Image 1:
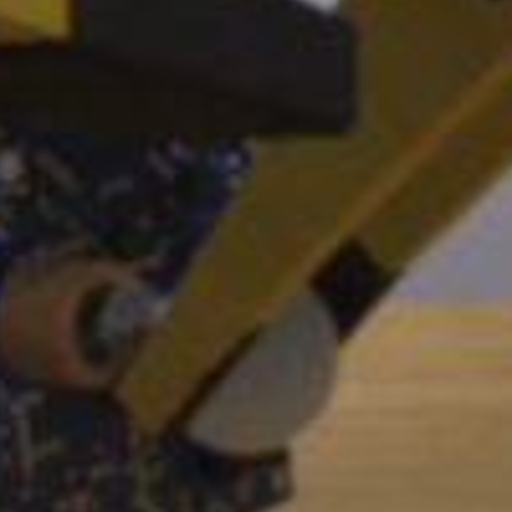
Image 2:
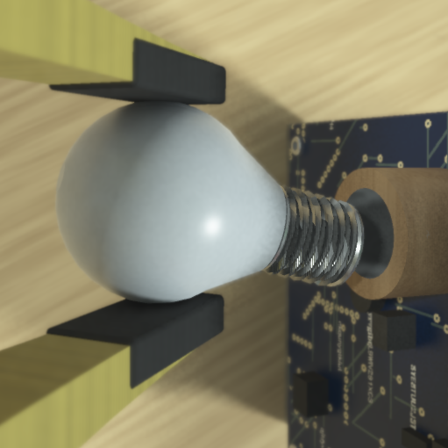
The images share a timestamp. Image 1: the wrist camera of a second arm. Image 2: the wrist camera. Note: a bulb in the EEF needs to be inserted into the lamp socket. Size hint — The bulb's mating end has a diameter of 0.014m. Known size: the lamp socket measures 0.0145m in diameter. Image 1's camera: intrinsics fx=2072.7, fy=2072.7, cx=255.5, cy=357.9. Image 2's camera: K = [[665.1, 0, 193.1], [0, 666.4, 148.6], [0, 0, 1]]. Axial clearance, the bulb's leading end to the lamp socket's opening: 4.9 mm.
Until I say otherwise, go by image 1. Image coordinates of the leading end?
[132, 325]

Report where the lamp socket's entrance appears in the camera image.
[103, 325]

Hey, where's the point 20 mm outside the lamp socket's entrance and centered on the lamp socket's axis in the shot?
[195, 337]

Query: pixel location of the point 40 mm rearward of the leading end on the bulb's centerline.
[280, 368]

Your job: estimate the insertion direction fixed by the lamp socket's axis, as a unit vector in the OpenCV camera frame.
[-0.77, -0.10, 0.63]

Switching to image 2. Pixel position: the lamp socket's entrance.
[365, 233]

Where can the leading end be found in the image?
[339, 244]

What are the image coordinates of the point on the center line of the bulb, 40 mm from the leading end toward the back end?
[98, 186]

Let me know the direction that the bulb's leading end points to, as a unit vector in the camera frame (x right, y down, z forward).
[0.91, 0.25, 0.33]

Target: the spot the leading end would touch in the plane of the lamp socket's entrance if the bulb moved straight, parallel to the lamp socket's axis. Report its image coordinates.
[365, 243]

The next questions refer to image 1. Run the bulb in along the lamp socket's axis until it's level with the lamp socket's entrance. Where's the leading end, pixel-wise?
[110, 322]

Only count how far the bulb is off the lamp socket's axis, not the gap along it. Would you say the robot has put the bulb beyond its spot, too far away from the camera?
Yes

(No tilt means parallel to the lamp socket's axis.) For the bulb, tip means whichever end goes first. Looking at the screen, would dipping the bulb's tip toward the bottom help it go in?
Yes

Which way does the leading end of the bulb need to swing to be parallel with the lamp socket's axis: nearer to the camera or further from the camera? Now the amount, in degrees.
Nearer, 13 degrees
